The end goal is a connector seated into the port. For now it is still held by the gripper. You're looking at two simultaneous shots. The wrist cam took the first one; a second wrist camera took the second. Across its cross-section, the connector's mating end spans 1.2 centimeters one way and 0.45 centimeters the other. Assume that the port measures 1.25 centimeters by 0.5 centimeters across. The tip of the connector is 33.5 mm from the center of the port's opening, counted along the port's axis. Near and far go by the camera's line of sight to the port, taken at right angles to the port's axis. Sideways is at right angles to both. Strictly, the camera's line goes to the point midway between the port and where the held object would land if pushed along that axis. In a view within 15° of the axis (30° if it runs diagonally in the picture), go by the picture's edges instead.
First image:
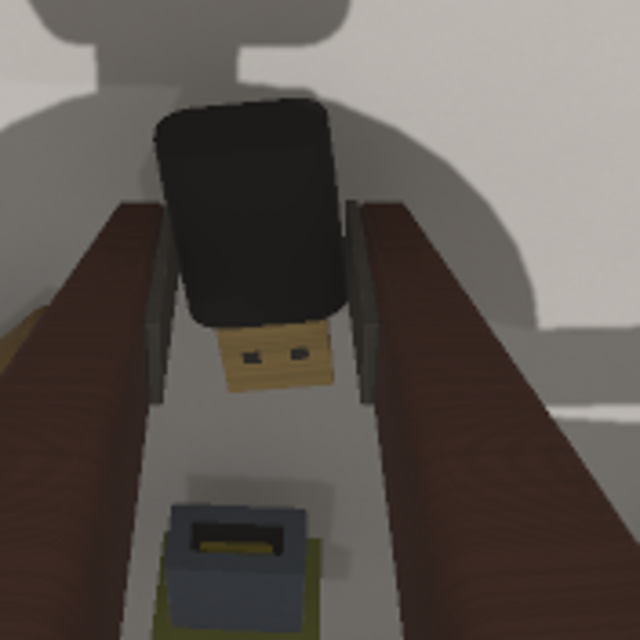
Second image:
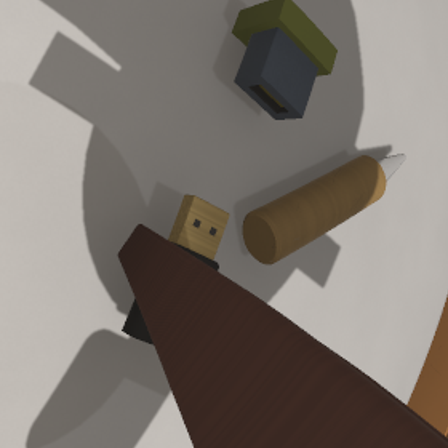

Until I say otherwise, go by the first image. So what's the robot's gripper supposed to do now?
Swing the connector's rear end 7 deg to the right, pivoting on its tip. Twist it 3 deg clockwise, as seen from its rear end. Shift the connector 5.3 mm to the left. Then push it straight in.

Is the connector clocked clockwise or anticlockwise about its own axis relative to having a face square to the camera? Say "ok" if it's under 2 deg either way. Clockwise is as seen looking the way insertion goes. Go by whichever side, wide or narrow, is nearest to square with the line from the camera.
Clockwise
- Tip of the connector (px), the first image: (281, 375)
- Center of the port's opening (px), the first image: (237, 538)
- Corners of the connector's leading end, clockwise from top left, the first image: (229, 365), (332, 357), (334, 385), (228, 394)
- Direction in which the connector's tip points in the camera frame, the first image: [0.12, 0.84, 0.52]
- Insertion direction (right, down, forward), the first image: [-0.01, 0.84, 0.54]
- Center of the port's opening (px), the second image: (268, 99)
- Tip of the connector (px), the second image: (207, 204)
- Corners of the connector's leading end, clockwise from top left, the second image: (184, 193), (194, 194), (230, 214), (219, 212)
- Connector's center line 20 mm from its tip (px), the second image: (177, 283)
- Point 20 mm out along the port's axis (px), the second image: (242, 166)
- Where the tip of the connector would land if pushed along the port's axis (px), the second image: (256, 87)
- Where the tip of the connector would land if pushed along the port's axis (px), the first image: (276, 540)

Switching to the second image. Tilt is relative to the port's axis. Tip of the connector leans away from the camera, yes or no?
No
